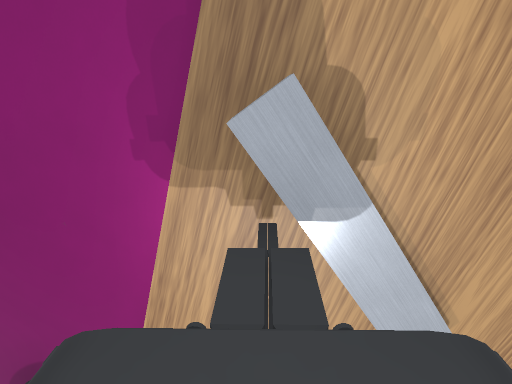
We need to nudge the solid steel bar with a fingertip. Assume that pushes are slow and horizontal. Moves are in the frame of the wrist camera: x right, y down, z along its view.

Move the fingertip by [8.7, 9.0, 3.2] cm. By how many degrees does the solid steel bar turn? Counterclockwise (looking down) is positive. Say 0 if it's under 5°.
0

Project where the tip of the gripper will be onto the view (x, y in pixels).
[407, 373]

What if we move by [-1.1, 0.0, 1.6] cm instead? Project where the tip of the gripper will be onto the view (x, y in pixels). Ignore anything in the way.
[247, 229]
